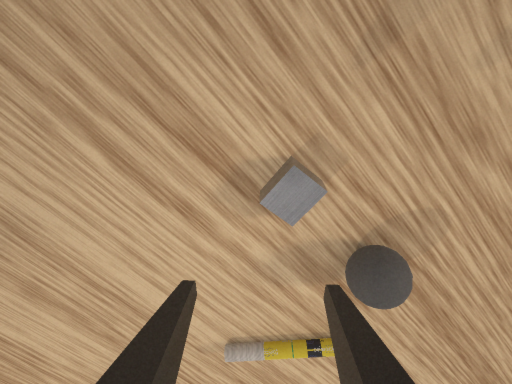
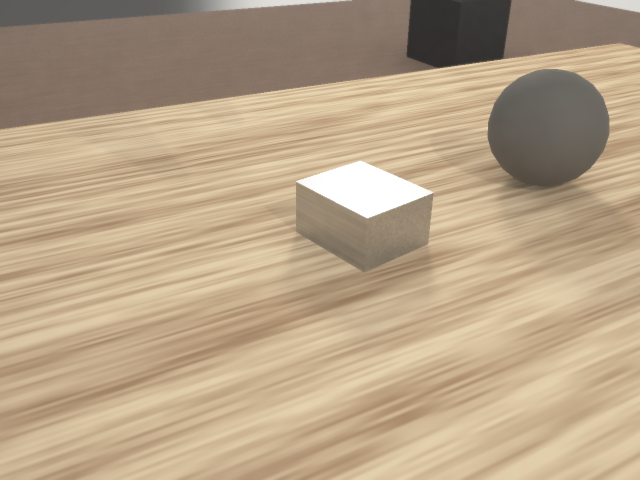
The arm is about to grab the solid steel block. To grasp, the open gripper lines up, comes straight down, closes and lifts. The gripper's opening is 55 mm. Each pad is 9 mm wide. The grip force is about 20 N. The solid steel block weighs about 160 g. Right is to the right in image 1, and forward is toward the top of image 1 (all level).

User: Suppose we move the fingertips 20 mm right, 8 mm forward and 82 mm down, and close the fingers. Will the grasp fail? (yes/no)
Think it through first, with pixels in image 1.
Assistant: Open fingertips: (251, 190) and (330, 191)
Their height above the table: 12 mm
Way in: clear.
The fingers overlap it by 8 mm from their tips.
Width at the pads: 44 mm
Once gripped, the pads press on it about 10° from head-on.
Weight: about 160 g
Center of mass: (291, 191), 2 mm horizontally from the middle of where it's gripped
The pads can hold that.
Answer: no

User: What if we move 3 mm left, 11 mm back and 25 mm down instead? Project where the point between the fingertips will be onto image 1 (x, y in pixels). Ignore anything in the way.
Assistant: (255, 268)

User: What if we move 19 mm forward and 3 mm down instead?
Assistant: (260, 248)

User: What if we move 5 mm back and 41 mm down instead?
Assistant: (261, 240)
